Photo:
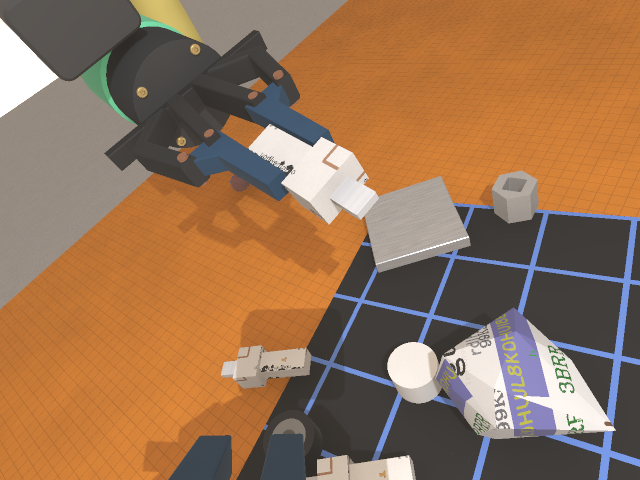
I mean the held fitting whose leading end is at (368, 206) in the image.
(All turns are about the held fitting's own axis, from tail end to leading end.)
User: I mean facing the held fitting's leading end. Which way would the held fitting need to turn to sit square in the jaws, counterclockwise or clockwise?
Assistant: clockwise

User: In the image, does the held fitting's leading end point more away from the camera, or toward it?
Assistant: toward
